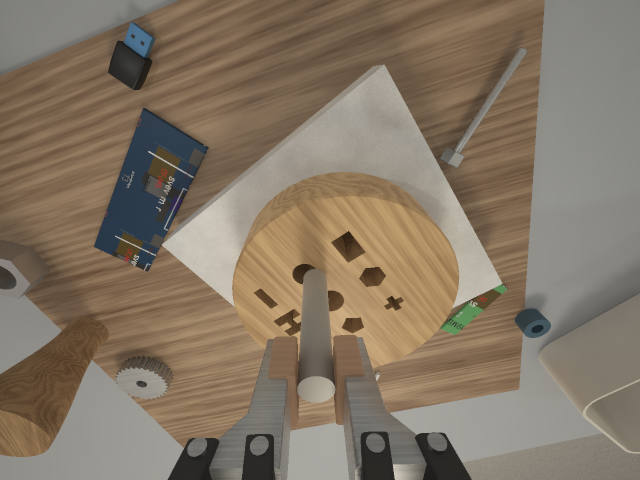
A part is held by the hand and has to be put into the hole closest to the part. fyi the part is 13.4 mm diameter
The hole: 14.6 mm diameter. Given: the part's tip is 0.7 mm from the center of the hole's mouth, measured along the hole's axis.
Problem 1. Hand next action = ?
Tilt the part's rear end 5° farther from the camera, pivoting on its leading end. Move the part 5.8 mm left and 2.6 mm closer to the camera. Then push it straight in.
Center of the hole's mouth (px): [305, 274]
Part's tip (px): [315, 279]
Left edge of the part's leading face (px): [303, 278]
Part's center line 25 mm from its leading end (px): [315, 306]
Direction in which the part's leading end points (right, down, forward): [-0.01, -0.42, 0.91]
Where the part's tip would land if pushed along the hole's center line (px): [315, 278]
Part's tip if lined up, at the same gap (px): [305, 275]
